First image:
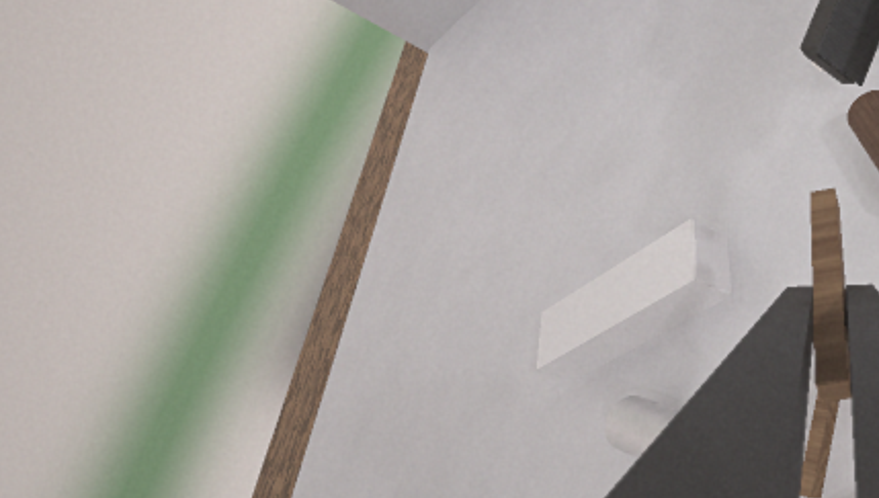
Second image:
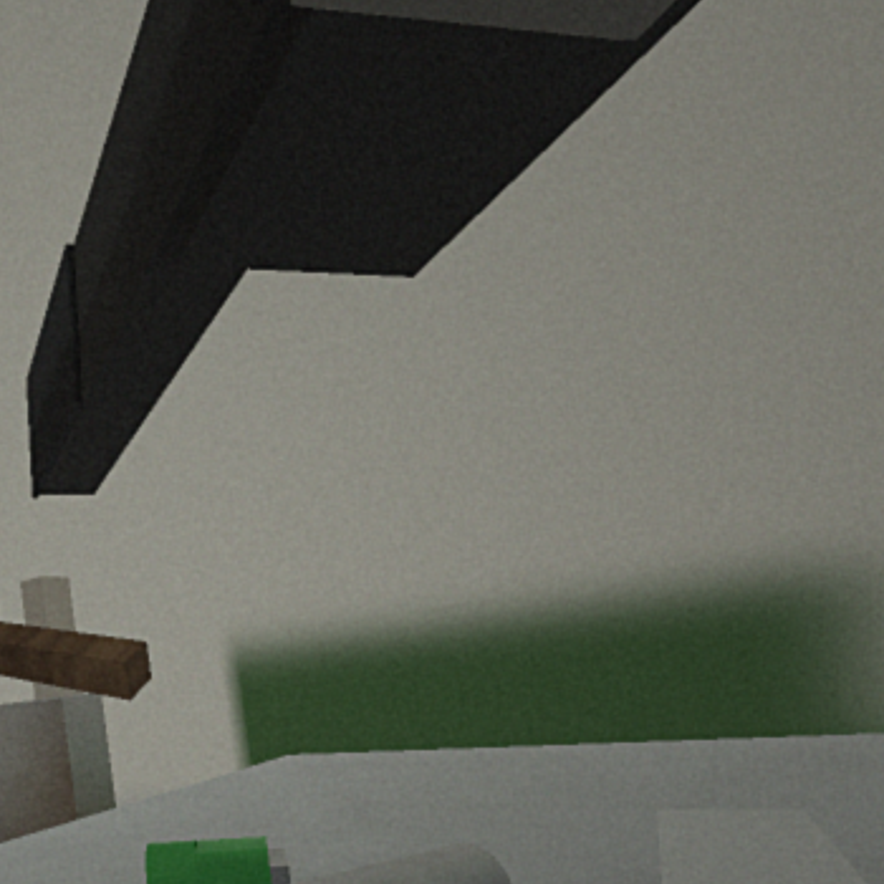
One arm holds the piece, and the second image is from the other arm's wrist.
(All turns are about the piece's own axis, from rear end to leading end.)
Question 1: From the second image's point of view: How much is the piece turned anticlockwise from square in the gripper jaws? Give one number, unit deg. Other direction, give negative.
-9
